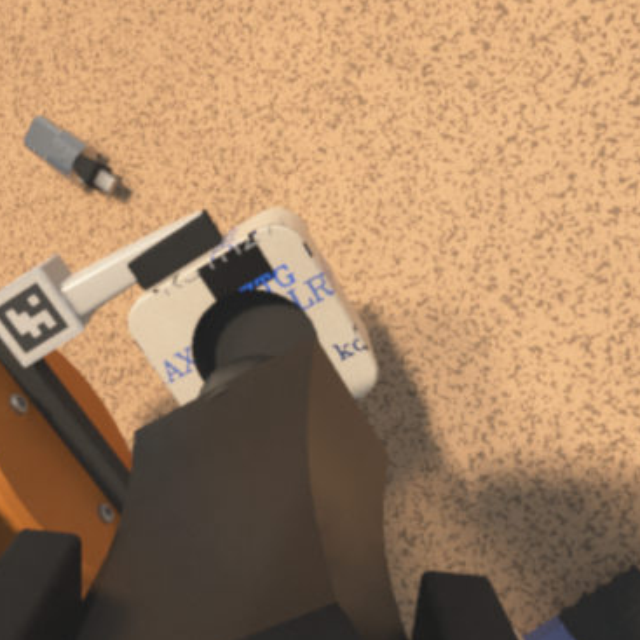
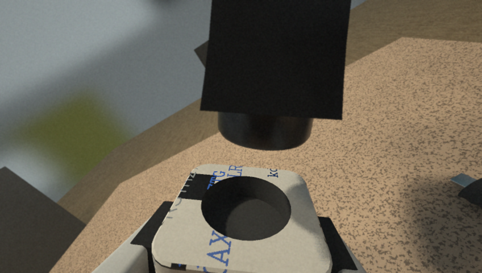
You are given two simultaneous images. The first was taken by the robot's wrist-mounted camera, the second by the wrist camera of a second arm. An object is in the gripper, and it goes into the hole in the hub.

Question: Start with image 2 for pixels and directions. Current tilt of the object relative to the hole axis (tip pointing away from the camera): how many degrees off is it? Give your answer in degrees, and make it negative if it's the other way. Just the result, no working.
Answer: 0
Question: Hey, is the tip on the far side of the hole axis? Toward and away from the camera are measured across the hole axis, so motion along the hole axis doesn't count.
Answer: yes
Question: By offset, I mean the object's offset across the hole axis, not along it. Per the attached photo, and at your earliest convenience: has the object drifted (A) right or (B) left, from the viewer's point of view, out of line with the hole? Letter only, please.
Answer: A
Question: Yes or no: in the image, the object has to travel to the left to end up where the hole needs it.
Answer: Yes
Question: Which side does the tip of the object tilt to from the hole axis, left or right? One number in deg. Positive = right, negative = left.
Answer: 0
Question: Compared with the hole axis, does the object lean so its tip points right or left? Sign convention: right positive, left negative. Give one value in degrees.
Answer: 0
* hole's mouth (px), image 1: x=254, y=350
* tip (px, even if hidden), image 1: x=262, y=413
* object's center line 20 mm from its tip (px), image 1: x=256, y=477
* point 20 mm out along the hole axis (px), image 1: x=248, y=392
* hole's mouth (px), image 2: x=246, y=201
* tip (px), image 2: x=263, y=130
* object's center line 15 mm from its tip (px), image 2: x=268, y=74
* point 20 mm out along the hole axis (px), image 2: x=249, y=146
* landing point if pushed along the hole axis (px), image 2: x=256, y=199
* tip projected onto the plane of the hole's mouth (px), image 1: x=268, y=359
